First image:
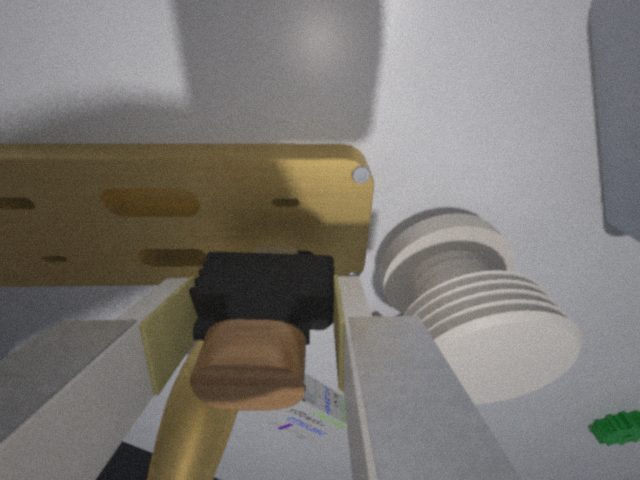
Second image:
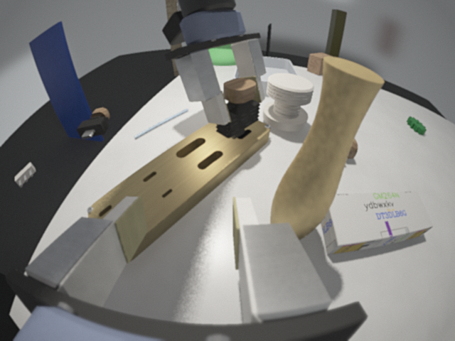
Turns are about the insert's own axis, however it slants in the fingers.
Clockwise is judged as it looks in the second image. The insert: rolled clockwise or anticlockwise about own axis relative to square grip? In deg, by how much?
clockwise, 3°
